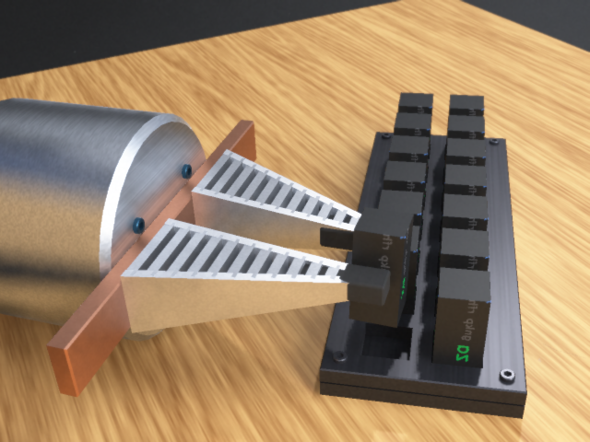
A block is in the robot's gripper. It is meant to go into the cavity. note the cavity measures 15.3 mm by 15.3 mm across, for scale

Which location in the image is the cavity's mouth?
x=386, y=341
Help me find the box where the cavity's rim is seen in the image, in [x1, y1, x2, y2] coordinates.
[359, 323, 412, 360]
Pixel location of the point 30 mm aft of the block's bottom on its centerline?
x=384, y=224
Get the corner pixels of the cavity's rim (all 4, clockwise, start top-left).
x=365, y=323, x=412, y=327, x=409, y=360, x=359, y=355
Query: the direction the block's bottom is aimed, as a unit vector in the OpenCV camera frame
[0.00, 0.87, 0.49]
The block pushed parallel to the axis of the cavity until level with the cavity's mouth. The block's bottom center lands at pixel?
x=376, y=340
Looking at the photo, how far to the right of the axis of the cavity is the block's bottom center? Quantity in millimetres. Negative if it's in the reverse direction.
-3.1
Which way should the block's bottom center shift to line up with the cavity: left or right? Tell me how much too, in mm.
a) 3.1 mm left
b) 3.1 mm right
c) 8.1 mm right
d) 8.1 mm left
b
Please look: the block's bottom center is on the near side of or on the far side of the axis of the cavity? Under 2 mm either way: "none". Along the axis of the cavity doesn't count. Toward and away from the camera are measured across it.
none
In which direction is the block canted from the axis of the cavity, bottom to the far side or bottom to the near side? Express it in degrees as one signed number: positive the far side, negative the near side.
-4
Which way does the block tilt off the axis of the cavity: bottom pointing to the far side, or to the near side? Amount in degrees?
near side, 4 deg
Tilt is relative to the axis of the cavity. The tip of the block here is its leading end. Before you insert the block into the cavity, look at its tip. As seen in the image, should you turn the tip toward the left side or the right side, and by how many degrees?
The right side, 2 degrees
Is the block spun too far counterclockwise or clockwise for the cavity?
Clockwise
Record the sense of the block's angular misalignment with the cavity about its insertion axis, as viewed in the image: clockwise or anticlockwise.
clockwise
